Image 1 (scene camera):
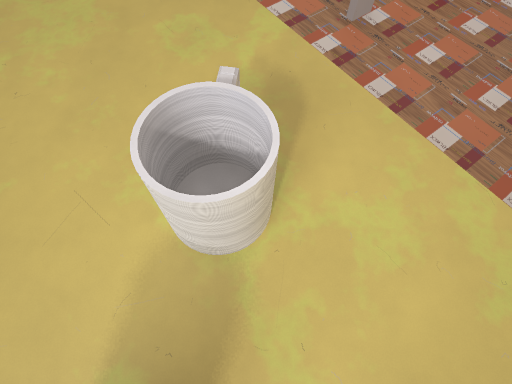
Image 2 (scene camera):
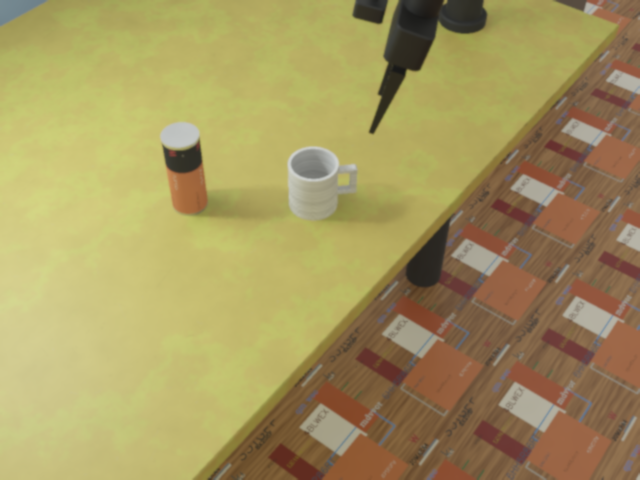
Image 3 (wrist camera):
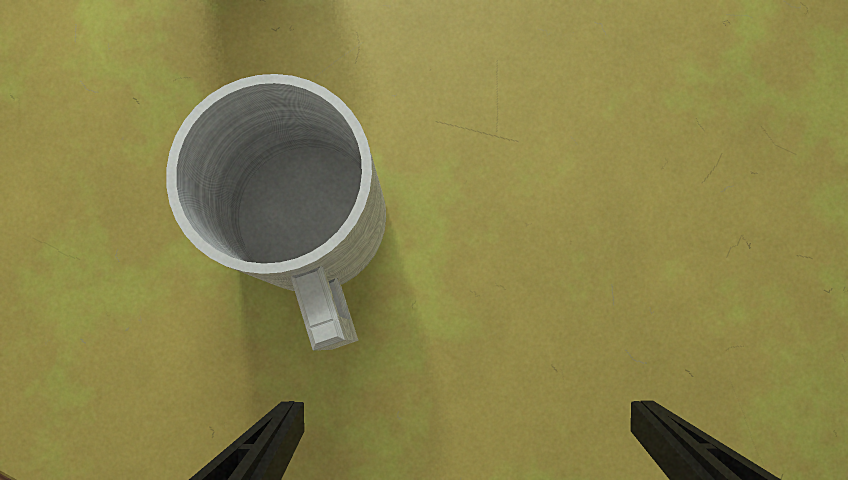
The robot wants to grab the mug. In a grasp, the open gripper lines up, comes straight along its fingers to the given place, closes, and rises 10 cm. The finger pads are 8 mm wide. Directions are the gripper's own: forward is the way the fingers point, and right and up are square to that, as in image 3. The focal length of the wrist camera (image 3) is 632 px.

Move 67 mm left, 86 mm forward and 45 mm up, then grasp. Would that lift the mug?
Yes

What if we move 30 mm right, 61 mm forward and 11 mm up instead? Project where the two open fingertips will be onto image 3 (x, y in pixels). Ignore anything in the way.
[426, 319] and [662, 318]

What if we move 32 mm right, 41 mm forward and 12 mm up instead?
[430, 328] and [691, 327]

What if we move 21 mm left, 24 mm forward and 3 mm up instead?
[245, 376] and [529, 376]

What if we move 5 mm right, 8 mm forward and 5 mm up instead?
[327, 386] and [639, 386]
